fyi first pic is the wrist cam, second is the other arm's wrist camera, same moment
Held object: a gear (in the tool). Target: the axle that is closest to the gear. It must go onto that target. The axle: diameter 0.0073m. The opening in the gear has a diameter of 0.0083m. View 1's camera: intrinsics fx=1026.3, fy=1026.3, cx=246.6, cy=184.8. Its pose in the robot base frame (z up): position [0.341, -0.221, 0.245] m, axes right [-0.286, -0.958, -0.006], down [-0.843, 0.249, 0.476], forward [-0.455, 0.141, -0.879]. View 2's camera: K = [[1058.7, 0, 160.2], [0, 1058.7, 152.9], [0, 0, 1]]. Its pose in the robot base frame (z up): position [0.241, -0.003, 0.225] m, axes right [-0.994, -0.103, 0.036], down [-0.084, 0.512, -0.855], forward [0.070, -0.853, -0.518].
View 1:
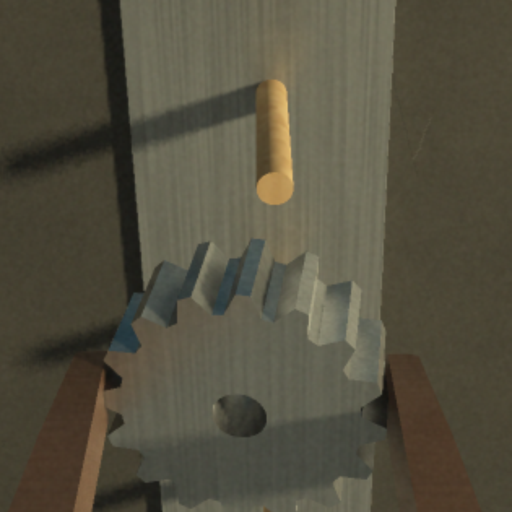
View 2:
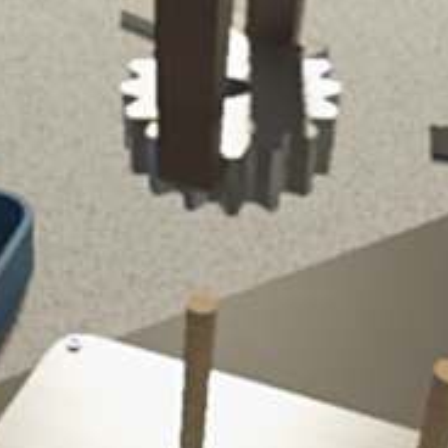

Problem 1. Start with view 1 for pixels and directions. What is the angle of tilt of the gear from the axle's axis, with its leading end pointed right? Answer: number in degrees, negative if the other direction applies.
+9
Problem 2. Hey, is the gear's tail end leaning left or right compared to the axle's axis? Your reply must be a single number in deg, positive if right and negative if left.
-9
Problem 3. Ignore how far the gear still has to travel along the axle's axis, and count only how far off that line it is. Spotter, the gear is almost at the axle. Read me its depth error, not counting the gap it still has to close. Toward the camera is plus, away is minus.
-5 mm
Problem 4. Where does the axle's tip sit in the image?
x=274, y=188
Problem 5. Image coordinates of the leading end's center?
x=254, y=353
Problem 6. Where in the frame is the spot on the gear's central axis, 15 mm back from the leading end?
x=239, y=415
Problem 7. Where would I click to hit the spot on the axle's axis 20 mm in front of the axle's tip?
x=276, y=241
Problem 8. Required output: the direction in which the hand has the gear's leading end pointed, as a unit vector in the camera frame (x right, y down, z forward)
[0.15, -0.47, 0.87]
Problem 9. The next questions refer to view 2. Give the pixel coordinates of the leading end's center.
x=228, y=146
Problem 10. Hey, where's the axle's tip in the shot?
x=201, y=302
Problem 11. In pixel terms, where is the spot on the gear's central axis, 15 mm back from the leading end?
x=230, y=87
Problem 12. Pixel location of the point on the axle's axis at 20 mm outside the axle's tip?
x=206, y=233
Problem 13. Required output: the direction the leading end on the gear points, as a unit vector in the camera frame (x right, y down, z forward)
[0.02, 0.78, 0.63]
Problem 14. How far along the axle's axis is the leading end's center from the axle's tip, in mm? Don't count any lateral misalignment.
46 mm
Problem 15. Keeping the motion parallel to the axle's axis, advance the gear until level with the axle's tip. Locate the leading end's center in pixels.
x=215, y=318
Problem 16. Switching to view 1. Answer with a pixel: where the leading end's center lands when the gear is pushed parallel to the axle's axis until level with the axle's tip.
x=254, y=209
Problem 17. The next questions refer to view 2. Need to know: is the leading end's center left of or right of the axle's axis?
Right
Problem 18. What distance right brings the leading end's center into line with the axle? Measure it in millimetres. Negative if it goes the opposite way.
-3
